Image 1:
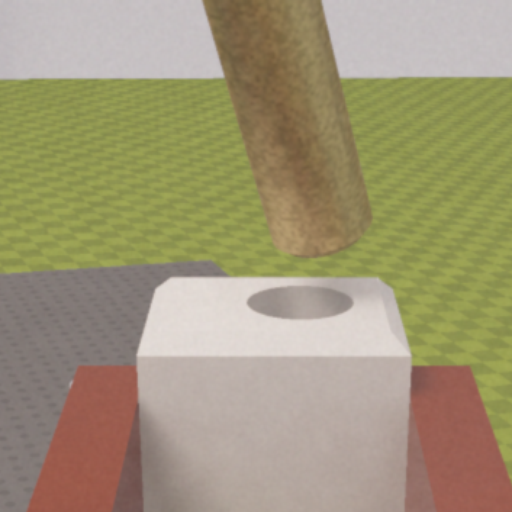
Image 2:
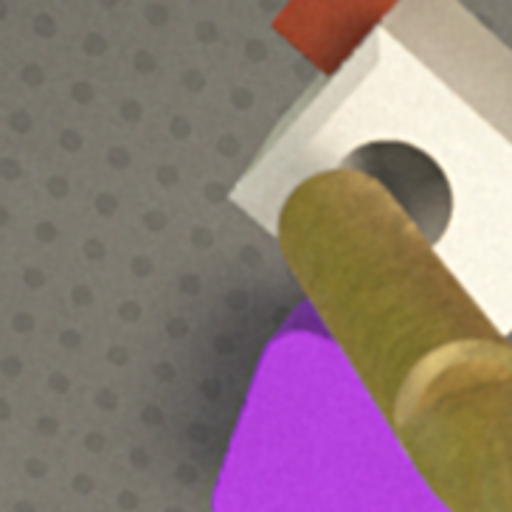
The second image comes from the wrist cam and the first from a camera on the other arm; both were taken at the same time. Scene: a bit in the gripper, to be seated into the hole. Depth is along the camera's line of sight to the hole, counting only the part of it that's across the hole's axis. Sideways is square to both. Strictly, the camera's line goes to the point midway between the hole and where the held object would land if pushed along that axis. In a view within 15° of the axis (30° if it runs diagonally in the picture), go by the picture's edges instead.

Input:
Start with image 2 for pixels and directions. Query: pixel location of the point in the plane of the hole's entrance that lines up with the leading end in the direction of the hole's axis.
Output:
(346, 206)

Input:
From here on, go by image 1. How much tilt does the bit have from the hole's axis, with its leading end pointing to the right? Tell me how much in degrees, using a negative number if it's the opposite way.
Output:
14

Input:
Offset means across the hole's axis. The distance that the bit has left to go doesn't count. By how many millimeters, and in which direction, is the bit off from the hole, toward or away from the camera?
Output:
3.9 mm away from the camera

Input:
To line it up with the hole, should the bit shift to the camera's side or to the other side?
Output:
the camera's side

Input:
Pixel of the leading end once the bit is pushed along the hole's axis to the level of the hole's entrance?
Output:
(323, 292)

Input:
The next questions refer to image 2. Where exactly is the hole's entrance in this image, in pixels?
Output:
(391, 200)

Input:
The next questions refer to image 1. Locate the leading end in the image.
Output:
(324, 236)

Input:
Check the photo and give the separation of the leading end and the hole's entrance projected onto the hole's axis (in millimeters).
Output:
7.5

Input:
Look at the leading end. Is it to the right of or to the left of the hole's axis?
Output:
Right

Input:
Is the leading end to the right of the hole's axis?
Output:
Yes

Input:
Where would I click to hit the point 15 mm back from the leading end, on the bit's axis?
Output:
(295, 128)

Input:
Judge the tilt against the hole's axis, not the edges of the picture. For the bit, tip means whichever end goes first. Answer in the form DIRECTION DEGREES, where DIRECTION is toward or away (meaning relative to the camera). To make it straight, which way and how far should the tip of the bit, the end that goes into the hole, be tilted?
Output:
toward 14

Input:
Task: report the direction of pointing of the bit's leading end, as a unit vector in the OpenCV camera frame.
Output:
[0.25, 0.78, 0.57]

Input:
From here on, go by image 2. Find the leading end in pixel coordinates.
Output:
(336, 225)

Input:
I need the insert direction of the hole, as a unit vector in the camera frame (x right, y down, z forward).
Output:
[-0.02, -0.43, 0.90]

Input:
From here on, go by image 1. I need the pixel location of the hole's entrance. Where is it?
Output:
(300, 302)

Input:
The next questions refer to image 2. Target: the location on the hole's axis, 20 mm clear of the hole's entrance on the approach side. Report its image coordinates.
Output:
(366, 255)
